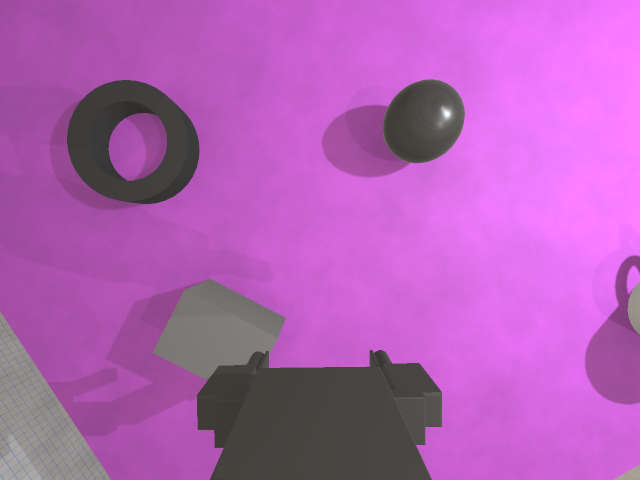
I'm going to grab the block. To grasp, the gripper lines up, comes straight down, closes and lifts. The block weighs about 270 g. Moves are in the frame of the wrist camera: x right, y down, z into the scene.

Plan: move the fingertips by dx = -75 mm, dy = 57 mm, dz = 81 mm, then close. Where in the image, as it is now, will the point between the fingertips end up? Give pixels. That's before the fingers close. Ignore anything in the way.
[239, 378]

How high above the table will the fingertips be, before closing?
36 mm

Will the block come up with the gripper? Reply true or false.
false
